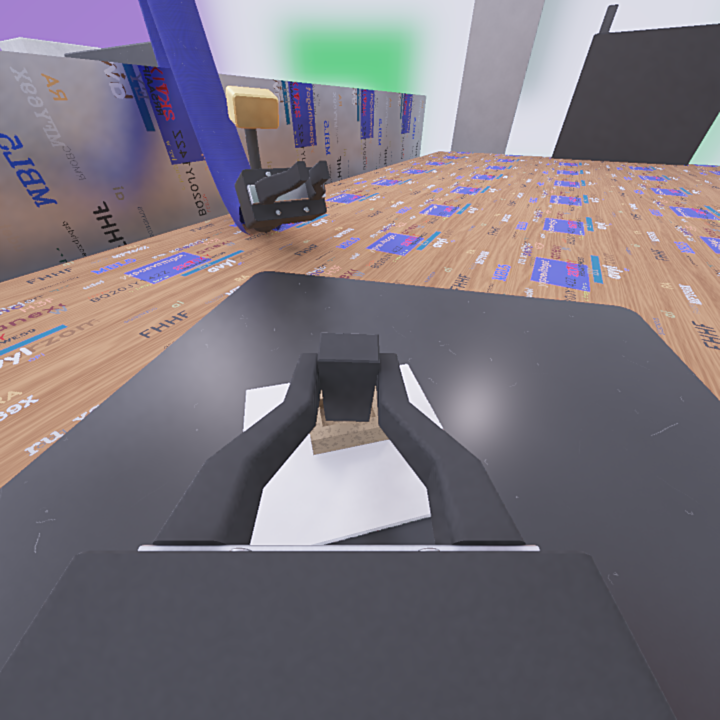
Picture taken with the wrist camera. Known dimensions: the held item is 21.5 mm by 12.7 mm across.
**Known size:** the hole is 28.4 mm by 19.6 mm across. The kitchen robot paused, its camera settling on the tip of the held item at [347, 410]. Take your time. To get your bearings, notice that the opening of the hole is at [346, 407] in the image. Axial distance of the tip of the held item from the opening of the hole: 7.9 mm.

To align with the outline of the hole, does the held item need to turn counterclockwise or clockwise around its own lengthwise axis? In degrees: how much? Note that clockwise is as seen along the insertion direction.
Counterclockwise, 13 degrees

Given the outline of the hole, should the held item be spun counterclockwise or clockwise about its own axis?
Counterclockwise

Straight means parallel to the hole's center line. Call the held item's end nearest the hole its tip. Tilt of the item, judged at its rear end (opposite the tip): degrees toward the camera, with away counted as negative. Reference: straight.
16°

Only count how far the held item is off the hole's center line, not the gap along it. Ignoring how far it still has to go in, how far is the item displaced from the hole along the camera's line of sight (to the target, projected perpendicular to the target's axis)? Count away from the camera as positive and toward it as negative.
-8.6 mm

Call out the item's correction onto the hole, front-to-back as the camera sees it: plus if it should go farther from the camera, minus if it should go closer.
+8.6 mm

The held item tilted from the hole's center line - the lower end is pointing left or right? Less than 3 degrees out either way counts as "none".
none

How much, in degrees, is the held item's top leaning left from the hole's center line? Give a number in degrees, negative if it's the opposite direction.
-1
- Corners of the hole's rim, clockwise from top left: [317, 399], [366, 390], [376, 416], [322, 426]
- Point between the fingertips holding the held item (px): [348, 367]
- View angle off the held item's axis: 24 degrees
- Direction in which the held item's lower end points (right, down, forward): [-0.04, 0.56, 0.83]
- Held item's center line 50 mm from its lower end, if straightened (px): [344, 327]
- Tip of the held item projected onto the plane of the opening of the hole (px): [348, 420]
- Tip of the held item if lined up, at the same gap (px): [345, 397]
